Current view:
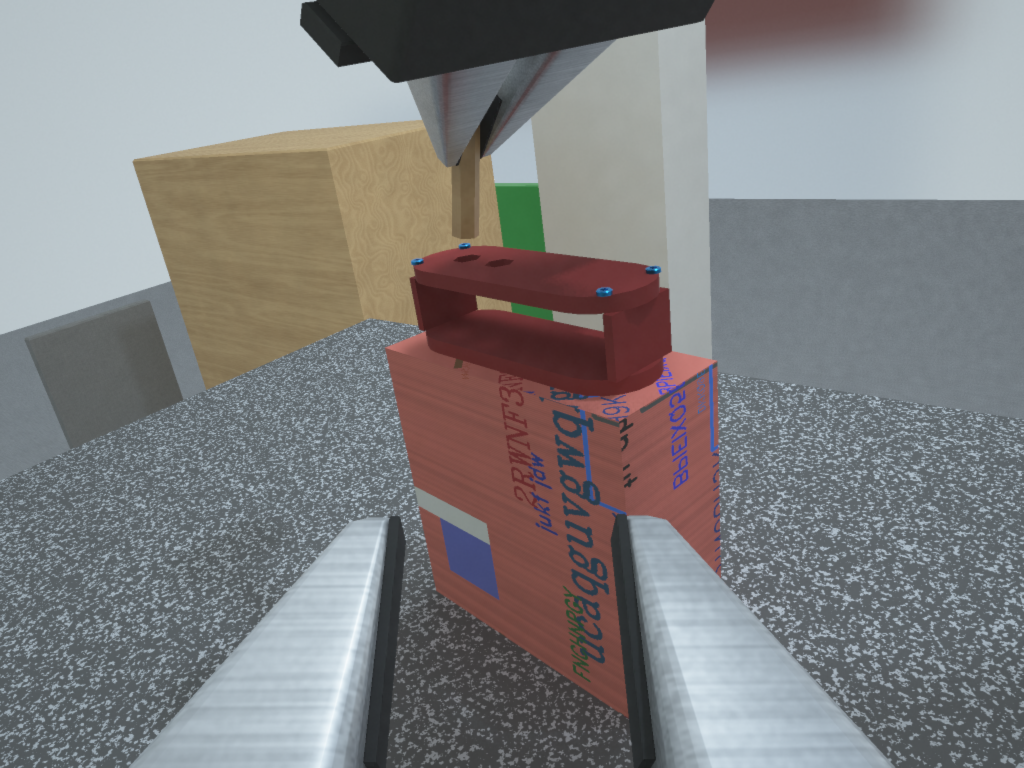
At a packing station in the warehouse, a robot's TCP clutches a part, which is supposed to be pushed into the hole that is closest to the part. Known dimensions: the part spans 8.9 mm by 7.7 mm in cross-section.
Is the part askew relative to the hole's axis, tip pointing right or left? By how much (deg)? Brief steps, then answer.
Tip at (465,235)
20 mm back along its center line: (465,173)
If it were straight, that would be at (456,173)
The difference has a component of 9.5 px right
At about 3.17 px/mm, that's 9.5 / 3.17 = 3.0 mm
Its rear end leans asin(3.0 / 20) = 9° that way, so its tip points left
=> left, 9°
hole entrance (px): (467,258)
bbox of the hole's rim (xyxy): [453, 254, 480, 262]
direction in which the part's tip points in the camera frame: [-0.03, 0.90, 0.44]
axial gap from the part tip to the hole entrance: 7.2 mm
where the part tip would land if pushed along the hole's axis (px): (468,257)
